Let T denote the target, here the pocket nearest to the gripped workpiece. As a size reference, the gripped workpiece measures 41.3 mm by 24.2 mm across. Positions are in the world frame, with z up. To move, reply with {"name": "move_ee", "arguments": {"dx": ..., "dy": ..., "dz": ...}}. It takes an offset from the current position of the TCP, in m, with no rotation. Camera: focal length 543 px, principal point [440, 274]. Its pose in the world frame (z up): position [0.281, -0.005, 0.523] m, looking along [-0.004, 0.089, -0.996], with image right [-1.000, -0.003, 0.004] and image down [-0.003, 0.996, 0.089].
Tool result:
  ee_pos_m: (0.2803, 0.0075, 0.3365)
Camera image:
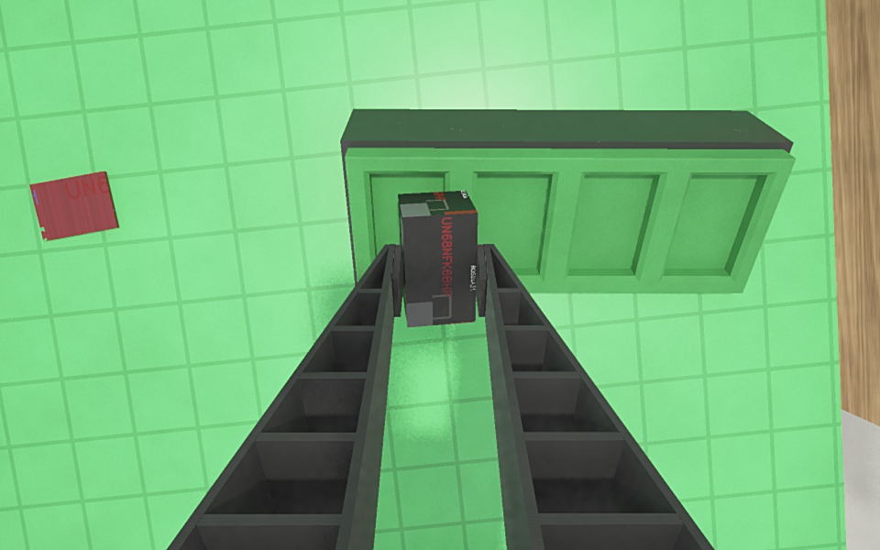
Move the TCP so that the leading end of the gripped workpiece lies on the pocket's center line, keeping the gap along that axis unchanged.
{"name": "move_ee", "arguments": {"dx": 0.0093, "dy": -0.0019, "dz": 0.0011}}

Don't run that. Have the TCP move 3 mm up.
{"name": "move_ee", "arguments": {"dx": 0.0000, "dy": 0.0000, "dz": 0.0030}}
